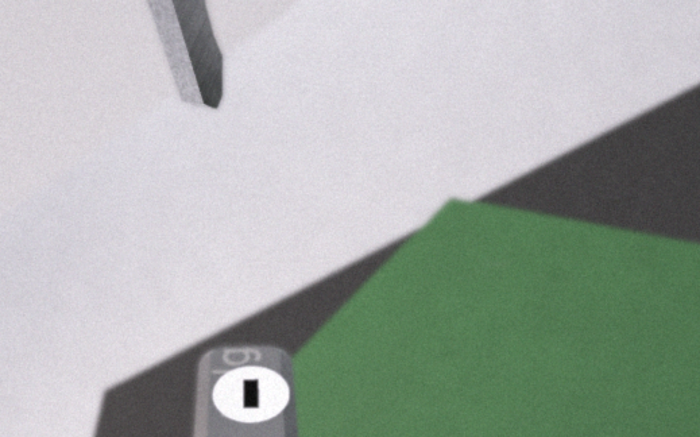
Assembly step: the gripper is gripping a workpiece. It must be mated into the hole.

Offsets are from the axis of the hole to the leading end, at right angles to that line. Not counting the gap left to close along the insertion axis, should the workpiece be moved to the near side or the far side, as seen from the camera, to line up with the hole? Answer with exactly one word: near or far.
far

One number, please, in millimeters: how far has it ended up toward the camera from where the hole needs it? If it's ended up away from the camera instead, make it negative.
+1 mm

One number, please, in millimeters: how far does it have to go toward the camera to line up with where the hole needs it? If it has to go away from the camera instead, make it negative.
-1 mm

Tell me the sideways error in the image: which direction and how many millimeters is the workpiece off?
Left, 3 mm

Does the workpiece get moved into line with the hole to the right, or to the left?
right

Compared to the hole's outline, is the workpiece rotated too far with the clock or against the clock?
with

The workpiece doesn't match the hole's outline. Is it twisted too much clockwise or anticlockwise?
clockwise

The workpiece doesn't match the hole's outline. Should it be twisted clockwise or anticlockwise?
anticlockwise

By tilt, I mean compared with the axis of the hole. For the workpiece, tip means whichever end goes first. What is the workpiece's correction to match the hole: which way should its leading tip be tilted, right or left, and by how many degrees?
Left, 9 degrees

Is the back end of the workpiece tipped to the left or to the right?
left

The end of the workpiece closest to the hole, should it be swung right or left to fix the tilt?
It should be swung left.

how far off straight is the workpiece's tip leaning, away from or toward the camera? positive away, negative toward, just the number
+21°

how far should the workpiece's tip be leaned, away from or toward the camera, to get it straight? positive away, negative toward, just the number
-21°
